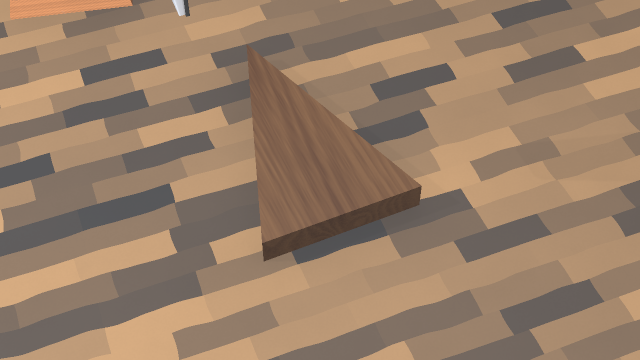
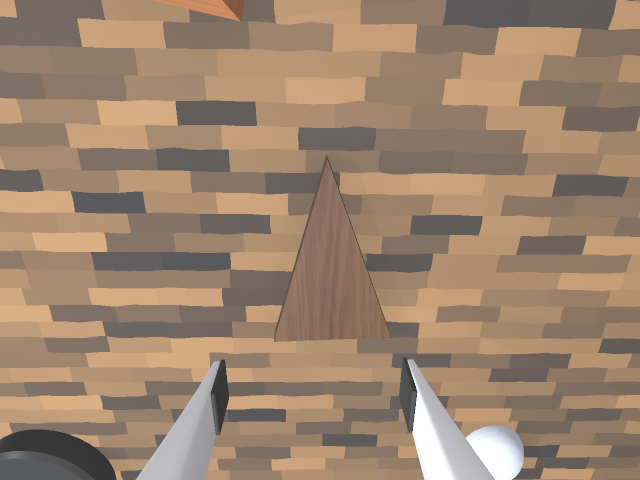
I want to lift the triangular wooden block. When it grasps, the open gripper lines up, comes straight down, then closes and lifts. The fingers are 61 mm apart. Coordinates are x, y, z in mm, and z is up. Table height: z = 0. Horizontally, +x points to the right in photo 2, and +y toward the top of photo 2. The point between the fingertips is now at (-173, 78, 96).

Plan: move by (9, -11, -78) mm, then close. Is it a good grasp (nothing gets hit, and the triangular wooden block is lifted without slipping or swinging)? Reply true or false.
false

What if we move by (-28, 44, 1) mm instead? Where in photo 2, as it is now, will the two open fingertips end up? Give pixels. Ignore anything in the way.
(123, 267) and (322, 265)

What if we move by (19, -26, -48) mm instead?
(289, 351) and (415, 350)

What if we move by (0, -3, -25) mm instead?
(239, 341) and (388, 340)

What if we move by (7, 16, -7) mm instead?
(247, 328) and (419, 327)
